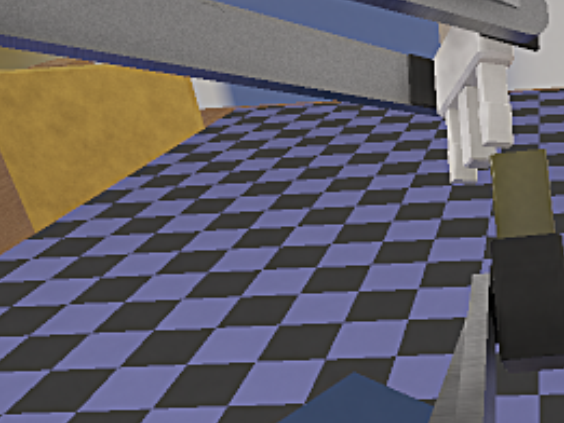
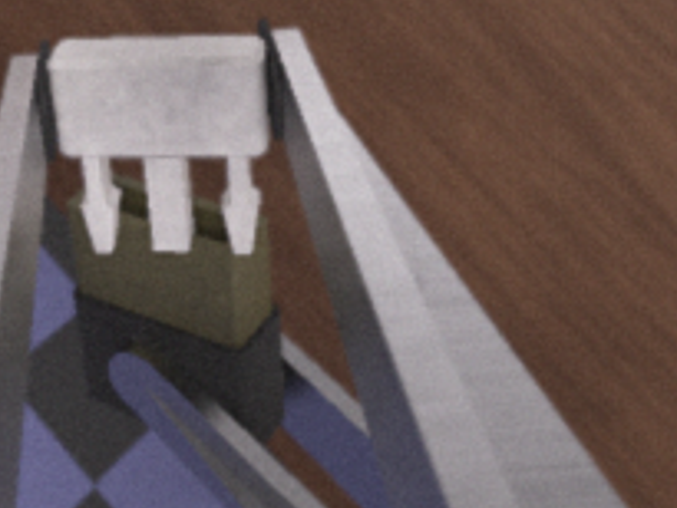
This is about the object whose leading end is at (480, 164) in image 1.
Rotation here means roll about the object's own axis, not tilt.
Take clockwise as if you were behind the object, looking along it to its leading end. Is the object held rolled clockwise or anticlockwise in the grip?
Clockwise

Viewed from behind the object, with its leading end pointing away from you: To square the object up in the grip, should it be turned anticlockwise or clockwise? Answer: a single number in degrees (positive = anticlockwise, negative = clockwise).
+11

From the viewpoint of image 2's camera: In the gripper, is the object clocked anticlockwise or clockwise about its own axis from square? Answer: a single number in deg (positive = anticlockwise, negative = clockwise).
-11

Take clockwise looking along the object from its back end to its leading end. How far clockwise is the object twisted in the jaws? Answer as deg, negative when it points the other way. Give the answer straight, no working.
+11

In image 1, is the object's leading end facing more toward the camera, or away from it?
Toward
